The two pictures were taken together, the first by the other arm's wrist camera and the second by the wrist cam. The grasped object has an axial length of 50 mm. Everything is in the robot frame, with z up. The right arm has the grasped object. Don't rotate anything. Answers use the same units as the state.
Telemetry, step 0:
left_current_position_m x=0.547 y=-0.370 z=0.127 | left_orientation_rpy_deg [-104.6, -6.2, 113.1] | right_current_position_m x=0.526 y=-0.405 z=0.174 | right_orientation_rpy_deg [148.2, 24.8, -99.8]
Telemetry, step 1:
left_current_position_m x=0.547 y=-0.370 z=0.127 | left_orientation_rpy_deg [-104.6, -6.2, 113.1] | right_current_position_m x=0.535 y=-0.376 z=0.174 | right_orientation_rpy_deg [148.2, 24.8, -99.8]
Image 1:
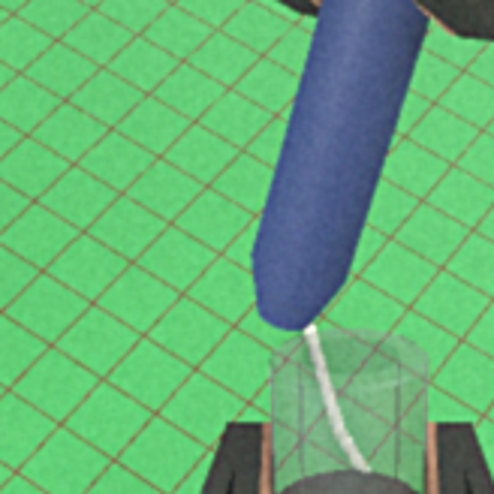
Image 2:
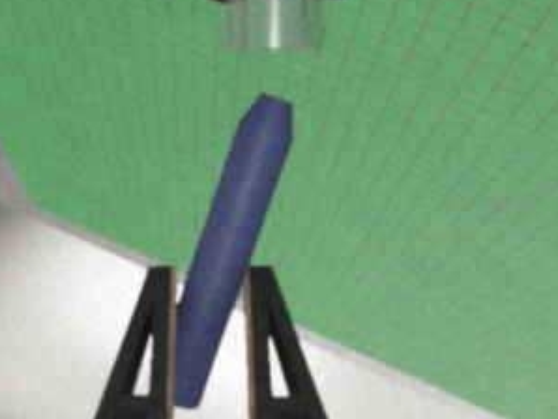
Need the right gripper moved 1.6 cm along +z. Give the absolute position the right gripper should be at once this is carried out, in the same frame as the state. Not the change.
x=0.535 y=-0.376 z=0.190

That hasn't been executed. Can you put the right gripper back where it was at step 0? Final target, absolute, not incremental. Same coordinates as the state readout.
x=0.526 y=-0.405 z=0.174
